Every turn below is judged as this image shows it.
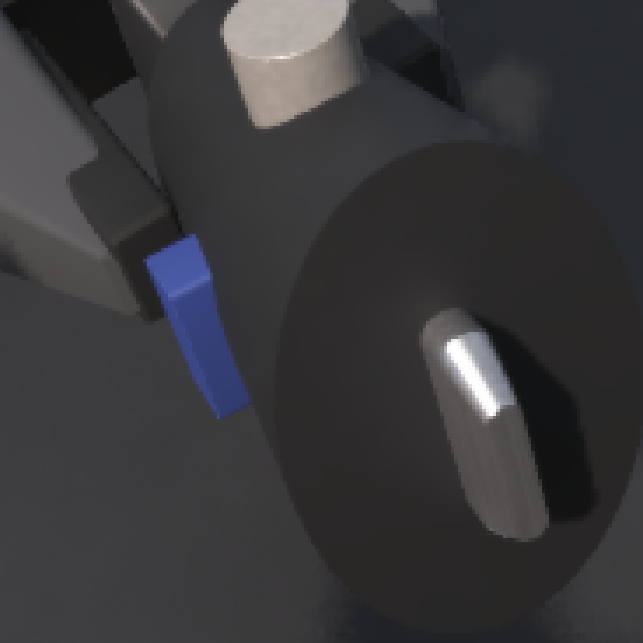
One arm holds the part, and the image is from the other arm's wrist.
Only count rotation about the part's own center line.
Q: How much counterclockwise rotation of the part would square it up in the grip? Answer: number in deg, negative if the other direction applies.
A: 3
